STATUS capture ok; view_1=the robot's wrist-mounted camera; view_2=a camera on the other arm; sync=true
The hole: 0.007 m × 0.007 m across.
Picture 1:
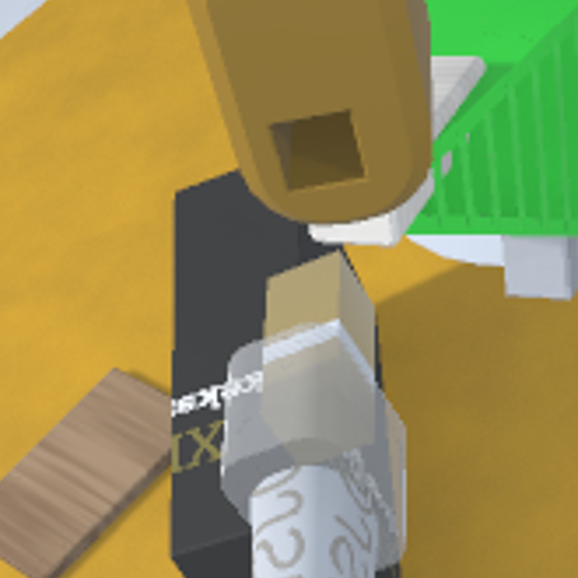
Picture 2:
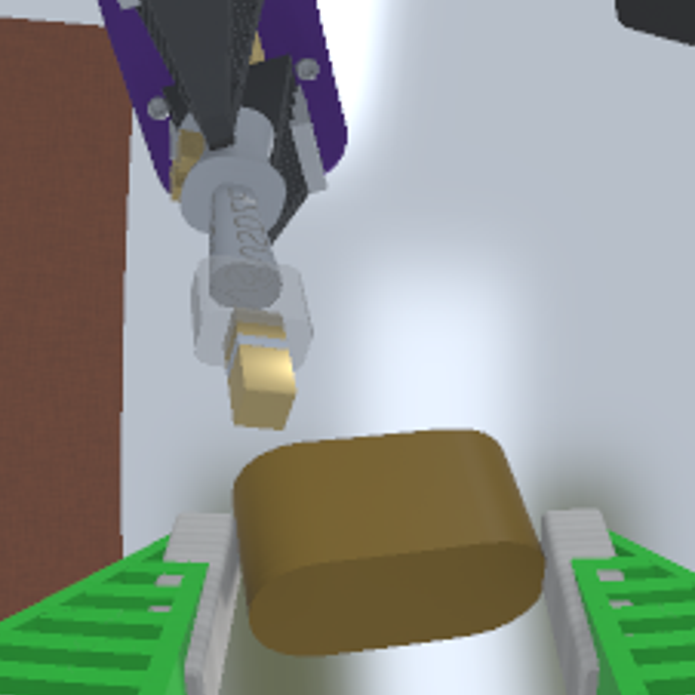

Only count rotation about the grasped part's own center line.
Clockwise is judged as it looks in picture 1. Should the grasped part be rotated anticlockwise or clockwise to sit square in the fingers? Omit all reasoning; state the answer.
clockwise
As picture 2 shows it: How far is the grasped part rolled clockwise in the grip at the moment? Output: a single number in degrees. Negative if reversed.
29
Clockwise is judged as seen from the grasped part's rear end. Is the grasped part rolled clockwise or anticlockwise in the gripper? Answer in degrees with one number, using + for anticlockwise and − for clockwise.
29
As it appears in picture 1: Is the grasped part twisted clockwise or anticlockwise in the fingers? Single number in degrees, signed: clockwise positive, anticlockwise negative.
-29
